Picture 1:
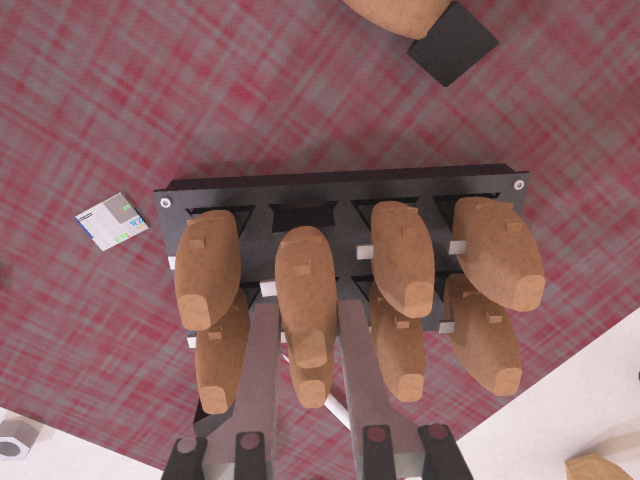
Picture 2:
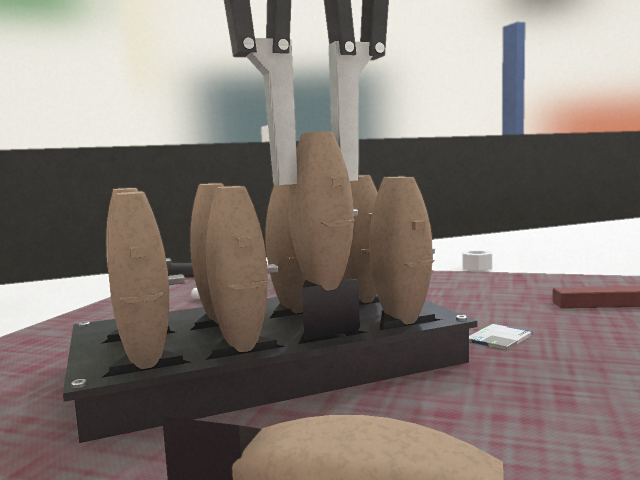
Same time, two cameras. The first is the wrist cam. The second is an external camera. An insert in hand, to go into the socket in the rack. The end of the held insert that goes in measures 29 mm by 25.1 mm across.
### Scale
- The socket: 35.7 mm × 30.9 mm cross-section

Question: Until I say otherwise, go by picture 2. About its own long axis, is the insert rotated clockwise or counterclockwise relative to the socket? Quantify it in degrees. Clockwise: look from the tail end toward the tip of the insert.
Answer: 4 degrees counterclockwise
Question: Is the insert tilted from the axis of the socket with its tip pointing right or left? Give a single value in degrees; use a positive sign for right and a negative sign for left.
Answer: 0
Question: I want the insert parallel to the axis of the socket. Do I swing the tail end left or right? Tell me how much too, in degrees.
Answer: 0 degrees
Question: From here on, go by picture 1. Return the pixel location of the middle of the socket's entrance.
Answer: [304, 221]
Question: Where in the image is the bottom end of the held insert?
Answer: [304, 221]
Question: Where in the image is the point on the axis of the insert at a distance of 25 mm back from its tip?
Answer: [305, 245]
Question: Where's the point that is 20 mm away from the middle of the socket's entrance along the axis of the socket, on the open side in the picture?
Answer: [304, 239]
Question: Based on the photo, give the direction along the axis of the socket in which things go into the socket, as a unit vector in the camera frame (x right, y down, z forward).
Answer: [-0.05, -0.48, 0.88]
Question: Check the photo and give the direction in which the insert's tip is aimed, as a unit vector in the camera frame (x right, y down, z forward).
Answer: [-0.05, -0.48, 0.88]
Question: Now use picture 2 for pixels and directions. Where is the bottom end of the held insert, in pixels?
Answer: [324, 330]
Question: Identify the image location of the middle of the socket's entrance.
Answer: [325, 332]
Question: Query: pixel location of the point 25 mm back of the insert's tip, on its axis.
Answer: [322, 279]
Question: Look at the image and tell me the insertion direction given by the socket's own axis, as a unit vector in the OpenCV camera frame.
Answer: [0.04, 0.99, 0.15]
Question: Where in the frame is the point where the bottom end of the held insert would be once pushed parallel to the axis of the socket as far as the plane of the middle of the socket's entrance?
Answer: [324, 332]
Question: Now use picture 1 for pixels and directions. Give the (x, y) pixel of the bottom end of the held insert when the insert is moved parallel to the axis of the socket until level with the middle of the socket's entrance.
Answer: [304, 221]
